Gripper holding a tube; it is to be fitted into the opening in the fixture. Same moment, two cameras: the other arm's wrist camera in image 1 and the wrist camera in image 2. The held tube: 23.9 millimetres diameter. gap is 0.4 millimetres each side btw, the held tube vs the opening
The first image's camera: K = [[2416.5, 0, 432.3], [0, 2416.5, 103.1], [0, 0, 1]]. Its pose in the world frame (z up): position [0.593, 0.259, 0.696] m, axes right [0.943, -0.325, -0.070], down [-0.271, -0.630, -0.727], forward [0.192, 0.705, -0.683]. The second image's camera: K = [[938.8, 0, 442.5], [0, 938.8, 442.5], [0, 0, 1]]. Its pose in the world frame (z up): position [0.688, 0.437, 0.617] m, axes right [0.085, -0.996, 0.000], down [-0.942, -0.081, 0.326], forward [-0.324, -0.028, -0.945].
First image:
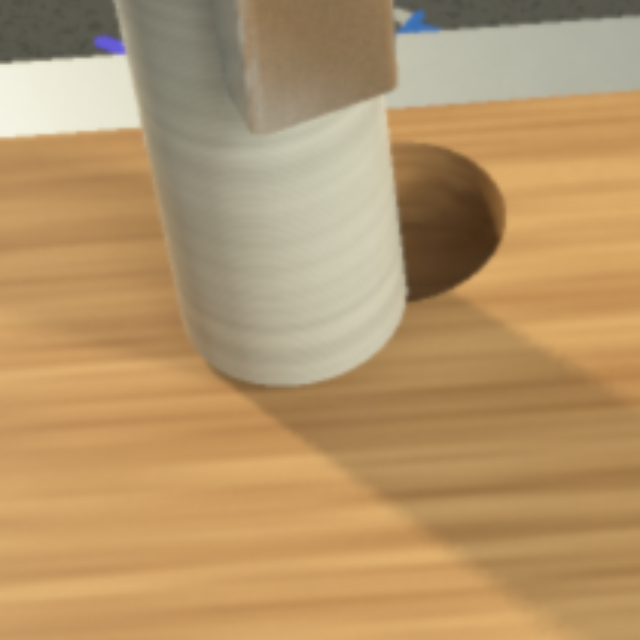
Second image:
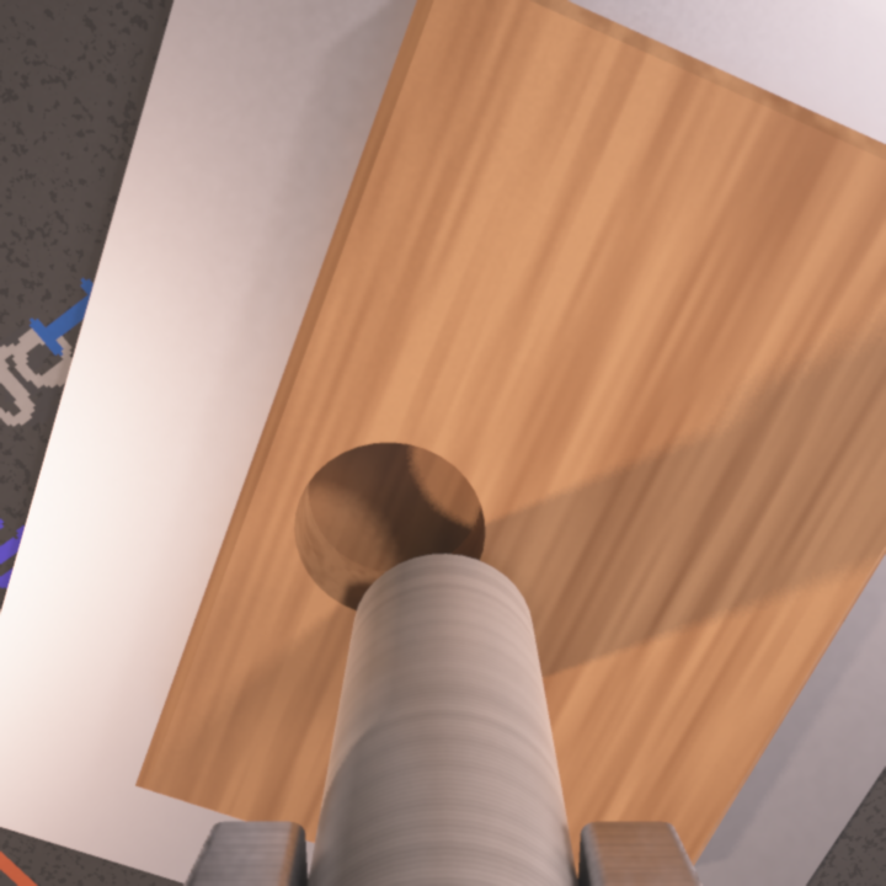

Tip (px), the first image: [293, 299]
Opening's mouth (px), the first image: [393, 220]
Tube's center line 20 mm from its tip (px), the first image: [272, 164]
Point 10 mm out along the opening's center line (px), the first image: [386, 155]
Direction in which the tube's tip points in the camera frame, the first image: [0.07, 0.73, 0.68]
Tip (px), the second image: [443, 635]
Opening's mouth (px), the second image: [389, 532]
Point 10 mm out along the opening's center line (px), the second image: [385, 567]
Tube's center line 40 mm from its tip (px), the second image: [443, 860]
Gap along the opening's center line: 1 mm
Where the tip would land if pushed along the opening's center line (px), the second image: [443, 630]
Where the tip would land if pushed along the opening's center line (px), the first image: [295, 307]

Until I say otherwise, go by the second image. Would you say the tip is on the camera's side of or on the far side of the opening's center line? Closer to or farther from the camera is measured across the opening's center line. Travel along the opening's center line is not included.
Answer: Far side

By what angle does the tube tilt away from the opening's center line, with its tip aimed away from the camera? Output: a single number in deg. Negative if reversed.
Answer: 0
